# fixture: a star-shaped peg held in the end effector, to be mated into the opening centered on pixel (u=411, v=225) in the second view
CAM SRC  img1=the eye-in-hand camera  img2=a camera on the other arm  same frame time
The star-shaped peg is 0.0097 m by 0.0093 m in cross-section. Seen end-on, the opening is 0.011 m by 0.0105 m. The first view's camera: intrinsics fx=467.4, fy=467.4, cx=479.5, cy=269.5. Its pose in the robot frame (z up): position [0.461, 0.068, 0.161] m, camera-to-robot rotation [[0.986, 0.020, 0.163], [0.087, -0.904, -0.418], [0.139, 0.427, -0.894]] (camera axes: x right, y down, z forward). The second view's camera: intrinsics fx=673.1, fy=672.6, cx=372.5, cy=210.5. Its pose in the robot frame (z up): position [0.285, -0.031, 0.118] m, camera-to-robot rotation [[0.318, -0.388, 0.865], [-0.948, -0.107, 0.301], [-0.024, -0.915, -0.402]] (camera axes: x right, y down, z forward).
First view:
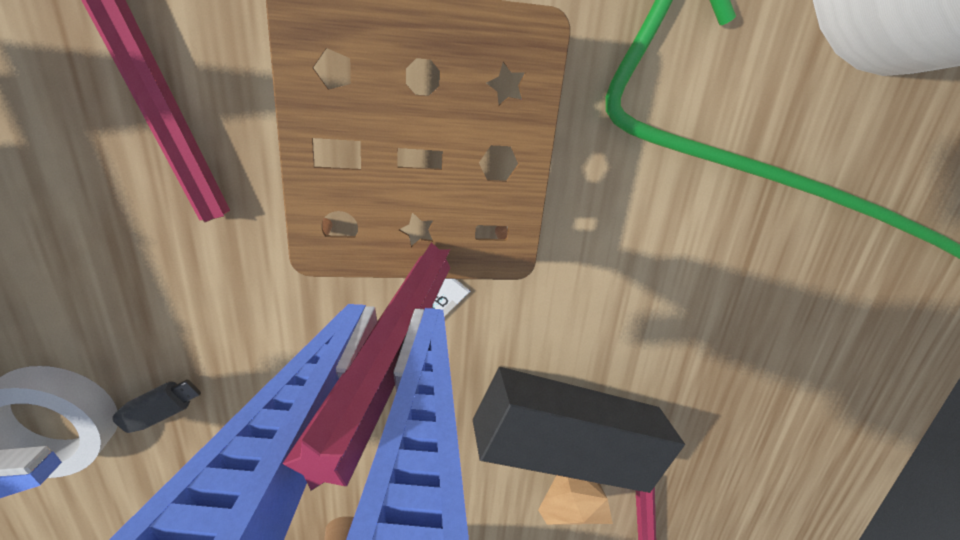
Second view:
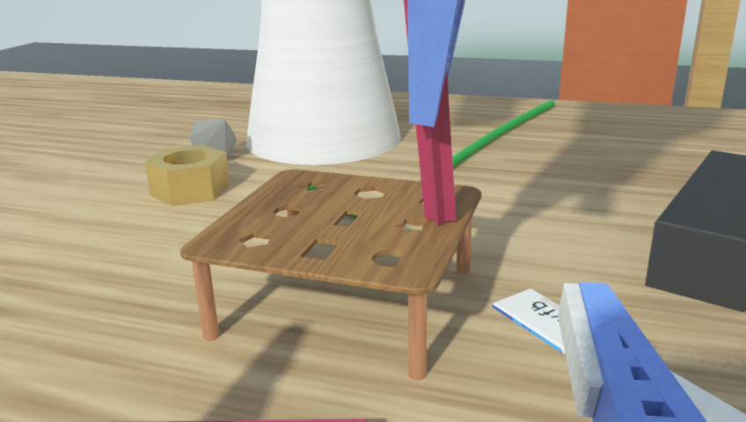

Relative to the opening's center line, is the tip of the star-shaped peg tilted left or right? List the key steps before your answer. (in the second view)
Tip at (441, 216)
30 mm back along its center line: (434, 134)
If it were straight, that would be at (442, 122)
The difference has a component of 8.4 px left
At about 3.51 px/mm, that's 8.4 / 3.51 = 2.4 mm
Its rear end leans asin(2.4 / 30) = 5° that way, so its tip points right
So: Right
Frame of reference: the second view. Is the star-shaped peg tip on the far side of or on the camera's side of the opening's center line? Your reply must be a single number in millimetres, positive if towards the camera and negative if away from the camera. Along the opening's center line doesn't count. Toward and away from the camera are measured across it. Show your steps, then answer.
The second view: tip at (441, 216), opening at (411, 225)
The first view: tip at (436, 257), opening at (417, 230)
Let g be the gap along the axis, d the offset away from the second view's camera, and s the offset to the right in the second view
s ≈ 9.0 mm
In the second view it looks 2.8 mm out along the axis: 0.91 g + 0.42 d - 0.01 s = 2.8
In the first view it looks 5.2 mm across the axis (right is positive): 0.99 d + 0.16 s = 5.2
Solving: g = 1.4 mm, d = 3.8 mm
So: -3.8
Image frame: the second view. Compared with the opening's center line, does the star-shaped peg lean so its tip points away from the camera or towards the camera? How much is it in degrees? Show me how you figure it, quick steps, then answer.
If it were straight, the star-shaped peg would be seen about 66° from end-on
It's seen about 51° from end-on
Its rear end leans 66 - 51 = 15° towards the camera, so its tip points away from the camera
So: 15 deg away
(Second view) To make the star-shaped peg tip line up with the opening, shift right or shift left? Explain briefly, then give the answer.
Tip at (441, 216), opening at (411, 225)
Gap along the axis ≈ 1.4 mm
Pushed straight in, it lands at (441, 220)
Its miss has a component of 29.4 px right
Scale that way ≈ 3.26 px/mm
Offset = 29.4 / 3.26 = 9.0 mm
So: Left
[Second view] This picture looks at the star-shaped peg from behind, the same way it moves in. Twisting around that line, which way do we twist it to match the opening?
Clockwise.
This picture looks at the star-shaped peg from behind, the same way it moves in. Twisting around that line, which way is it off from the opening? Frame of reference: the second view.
Counterclockwise.
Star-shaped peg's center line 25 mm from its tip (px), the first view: (416, 294)
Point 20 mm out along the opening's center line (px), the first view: (419, 258)
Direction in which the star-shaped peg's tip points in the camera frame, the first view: [0.13, -0.39, 0.91]
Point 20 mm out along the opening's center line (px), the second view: (411, 163)
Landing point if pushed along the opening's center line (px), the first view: (436, 255)
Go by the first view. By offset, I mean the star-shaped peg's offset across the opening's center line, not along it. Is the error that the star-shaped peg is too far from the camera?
Yes
